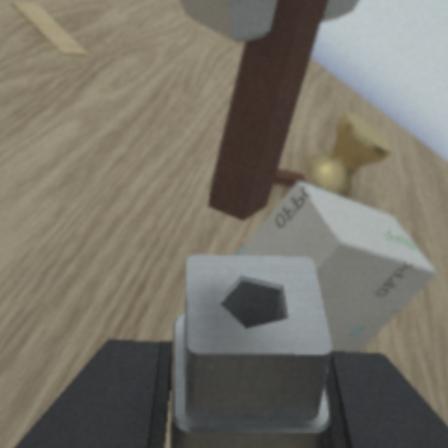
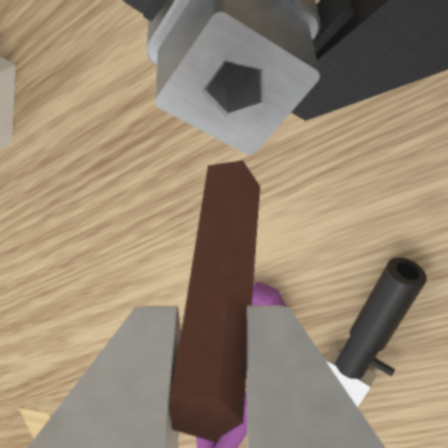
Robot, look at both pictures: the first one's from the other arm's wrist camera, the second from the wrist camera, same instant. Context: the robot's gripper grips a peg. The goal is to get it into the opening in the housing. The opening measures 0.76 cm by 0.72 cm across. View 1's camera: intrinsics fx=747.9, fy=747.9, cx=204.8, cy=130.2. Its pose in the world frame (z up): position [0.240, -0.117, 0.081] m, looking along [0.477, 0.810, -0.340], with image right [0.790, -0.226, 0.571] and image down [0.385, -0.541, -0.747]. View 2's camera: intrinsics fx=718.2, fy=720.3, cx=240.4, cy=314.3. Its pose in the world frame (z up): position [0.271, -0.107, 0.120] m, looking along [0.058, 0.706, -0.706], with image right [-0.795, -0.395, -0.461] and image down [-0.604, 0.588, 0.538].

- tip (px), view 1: (234, 199)
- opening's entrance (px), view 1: (255, 301)
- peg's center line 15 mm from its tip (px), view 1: (264, 89)
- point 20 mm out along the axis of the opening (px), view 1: (271, 161)
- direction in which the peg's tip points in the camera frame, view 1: [-0.18, 0.82, 0.54]
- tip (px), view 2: (230, 182)
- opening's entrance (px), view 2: (236, 89)
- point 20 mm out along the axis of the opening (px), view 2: (245, 196)
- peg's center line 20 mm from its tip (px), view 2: (217, 295)
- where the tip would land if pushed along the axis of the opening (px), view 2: (227, 132)
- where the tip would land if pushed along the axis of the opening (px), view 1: (229, 264)

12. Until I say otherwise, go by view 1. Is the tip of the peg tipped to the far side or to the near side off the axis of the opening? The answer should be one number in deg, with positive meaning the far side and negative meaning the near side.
-0.9

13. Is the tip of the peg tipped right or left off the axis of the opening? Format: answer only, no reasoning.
left

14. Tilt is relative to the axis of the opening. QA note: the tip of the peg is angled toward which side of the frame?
Left

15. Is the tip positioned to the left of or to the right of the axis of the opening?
left

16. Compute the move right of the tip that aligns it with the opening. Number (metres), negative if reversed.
0.003

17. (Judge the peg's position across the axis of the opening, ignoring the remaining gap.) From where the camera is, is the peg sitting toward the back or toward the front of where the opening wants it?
back

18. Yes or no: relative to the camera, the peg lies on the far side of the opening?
Yes
